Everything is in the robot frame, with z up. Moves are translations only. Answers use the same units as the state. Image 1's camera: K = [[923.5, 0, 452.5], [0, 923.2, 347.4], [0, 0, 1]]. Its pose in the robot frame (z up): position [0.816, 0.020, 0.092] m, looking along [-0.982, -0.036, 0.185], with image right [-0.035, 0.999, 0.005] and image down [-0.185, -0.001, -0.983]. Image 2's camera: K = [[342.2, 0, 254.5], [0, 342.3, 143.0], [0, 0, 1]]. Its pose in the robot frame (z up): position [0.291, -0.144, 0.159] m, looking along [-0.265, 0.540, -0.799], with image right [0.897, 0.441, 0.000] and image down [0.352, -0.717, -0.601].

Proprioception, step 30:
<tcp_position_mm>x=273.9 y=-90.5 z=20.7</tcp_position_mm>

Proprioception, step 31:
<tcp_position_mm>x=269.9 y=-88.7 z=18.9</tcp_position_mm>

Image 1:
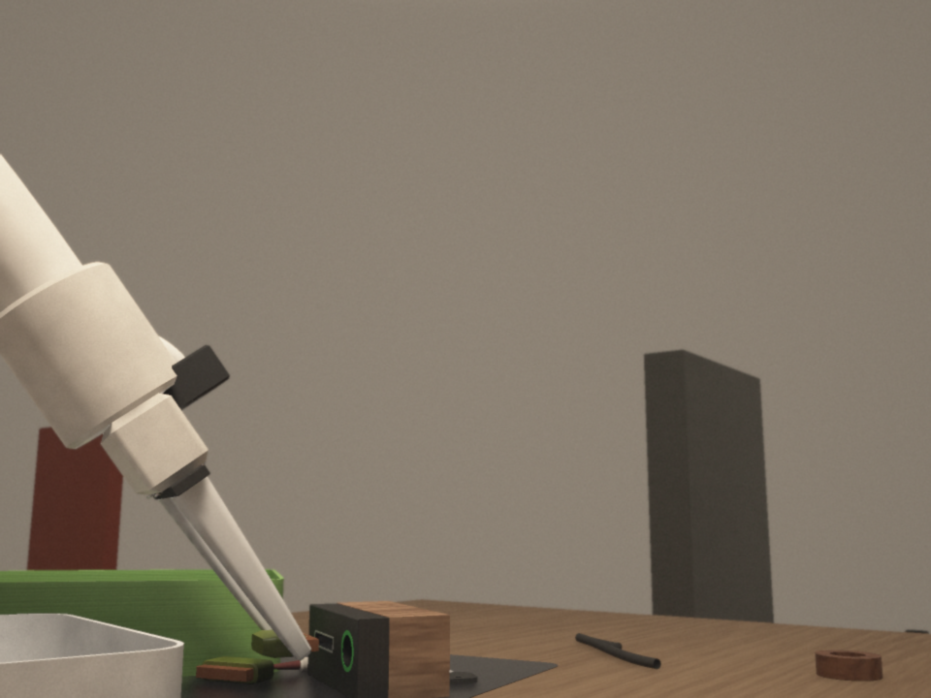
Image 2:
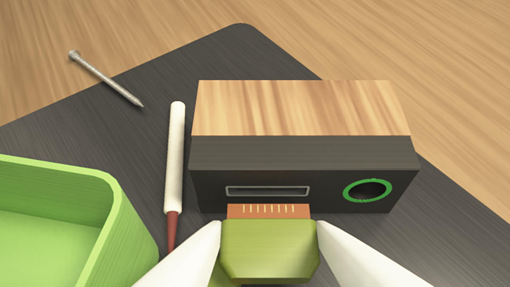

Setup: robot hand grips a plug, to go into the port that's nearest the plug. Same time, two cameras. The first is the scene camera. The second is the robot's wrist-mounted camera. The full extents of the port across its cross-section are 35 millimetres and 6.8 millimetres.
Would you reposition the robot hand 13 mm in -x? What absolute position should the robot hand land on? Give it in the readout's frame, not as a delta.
x=256.9 y=-88.7 z=18.9
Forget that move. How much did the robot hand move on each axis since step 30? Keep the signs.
x=-4.0 y=1.8 z=-1.8
